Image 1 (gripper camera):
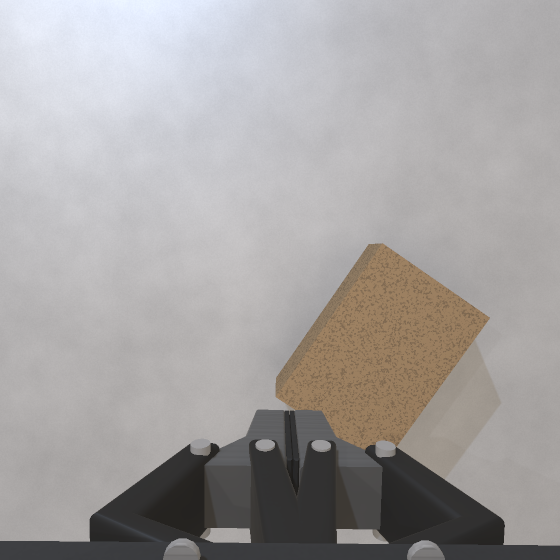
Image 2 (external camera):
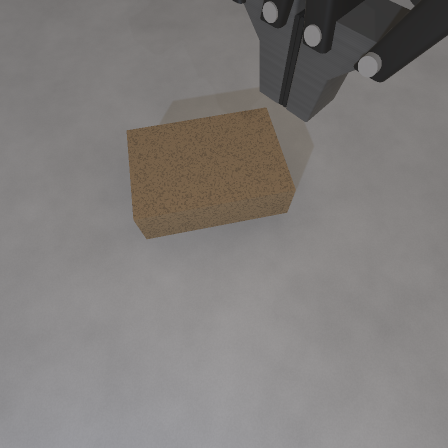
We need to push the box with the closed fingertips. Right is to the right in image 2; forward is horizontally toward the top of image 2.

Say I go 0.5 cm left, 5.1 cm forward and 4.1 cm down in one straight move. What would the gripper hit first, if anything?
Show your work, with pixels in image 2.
Path of the gripper's tip: (296, 94) to (261, 89)
Height above the table: 10.7 cm to 6.6 cm
Nothing is in the way.
Answer: Nothing
